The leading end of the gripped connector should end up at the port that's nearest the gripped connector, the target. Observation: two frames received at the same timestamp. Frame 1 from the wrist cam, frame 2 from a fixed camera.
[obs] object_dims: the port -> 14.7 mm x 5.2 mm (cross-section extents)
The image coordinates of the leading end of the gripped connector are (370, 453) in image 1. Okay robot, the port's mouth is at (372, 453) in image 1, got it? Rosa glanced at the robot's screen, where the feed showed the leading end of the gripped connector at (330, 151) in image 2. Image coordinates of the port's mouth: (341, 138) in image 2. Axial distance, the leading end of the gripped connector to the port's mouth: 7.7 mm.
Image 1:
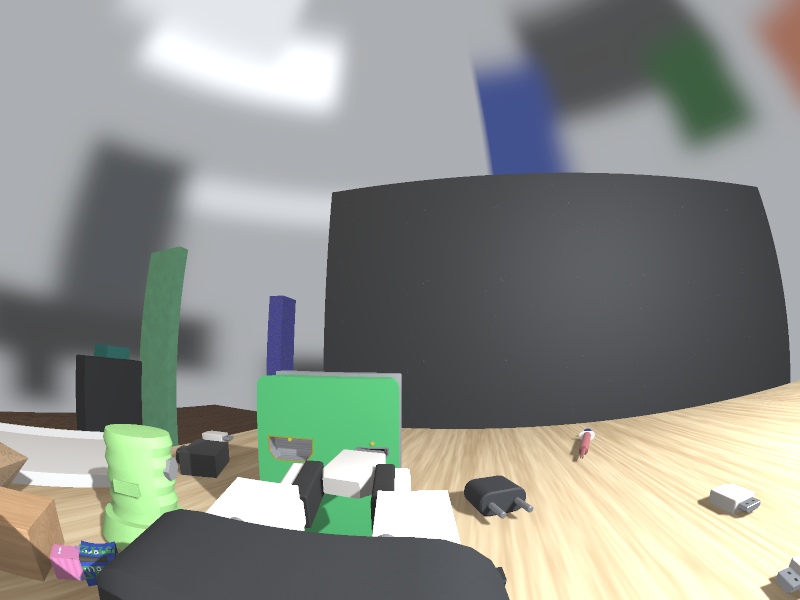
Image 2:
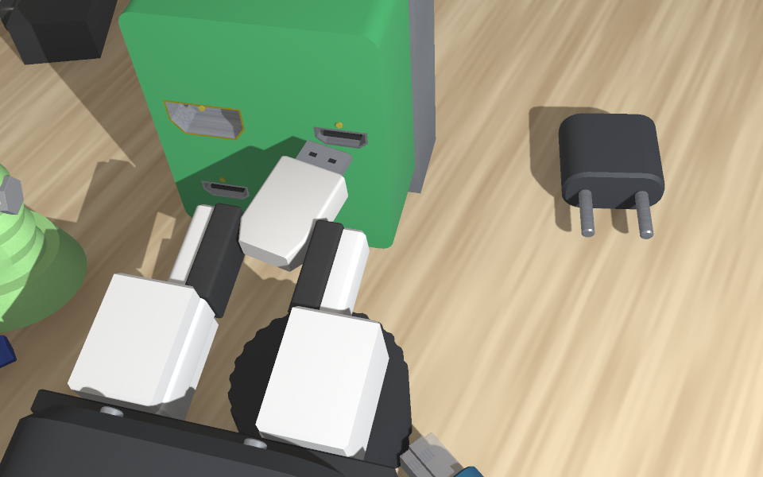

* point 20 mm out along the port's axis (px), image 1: (370, 465)
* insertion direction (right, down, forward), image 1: [-0.02, 0.19, 0.98]
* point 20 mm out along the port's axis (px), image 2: (322, 188)
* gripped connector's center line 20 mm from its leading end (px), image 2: (296, 204)
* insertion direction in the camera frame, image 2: [0.23, -0.76, 0.61]
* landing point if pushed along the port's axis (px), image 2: (337, 132)
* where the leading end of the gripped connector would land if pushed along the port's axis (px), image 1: (371, 449)
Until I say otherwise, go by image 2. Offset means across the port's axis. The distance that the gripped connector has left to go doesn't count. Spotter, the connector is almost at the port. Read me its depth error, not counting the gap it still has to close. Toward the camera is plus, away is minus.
+1.6 mm
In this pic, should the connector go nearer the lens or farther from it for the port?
Farther
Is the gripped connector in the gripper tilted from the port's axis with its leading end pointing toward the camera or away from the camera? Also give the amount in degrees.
11° toward
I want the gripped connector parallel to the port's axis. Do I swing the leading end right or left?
left
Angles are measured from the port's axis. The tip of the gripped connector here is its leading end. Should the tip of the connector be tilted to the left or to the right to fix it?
The tip should be tilted to the left.
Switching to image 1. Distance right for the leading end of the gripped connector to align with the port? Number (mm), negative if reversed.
1.2
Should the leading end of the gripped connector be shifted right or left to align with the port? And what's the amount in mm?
1.2 mm right
